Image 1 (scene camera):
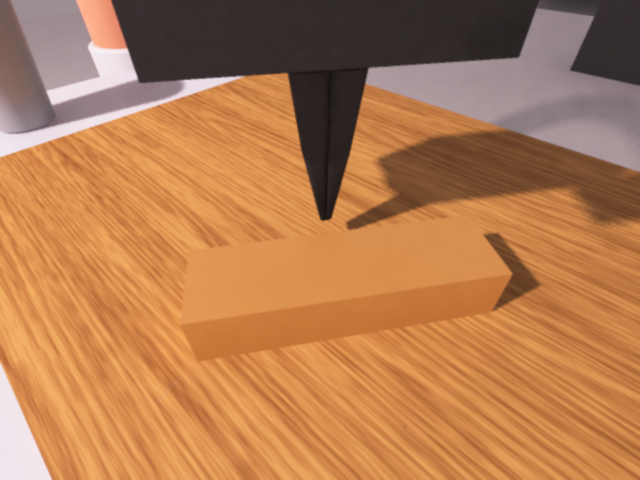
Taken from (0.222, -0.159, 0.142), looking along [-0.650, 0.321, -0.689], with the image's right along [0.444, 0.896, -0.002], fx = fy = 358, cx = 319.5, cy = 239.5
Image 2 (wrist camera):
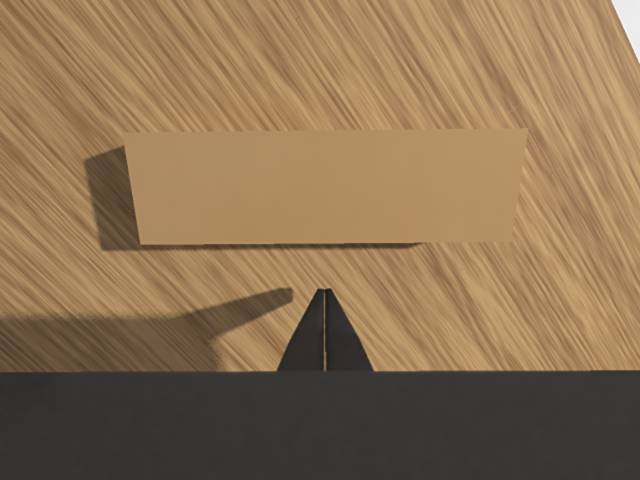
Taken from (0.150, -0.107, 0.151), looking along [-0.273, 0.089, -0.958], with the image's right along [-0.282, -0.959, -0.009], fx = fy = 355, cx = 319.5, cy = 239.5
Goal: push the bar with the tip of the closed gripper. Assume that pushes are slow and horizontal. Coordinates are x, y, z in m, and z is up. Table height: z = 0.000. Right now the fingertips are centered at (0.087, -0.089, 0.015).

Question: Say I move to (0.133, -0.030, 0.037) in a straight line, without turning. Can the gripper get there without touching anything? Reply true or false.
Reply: true
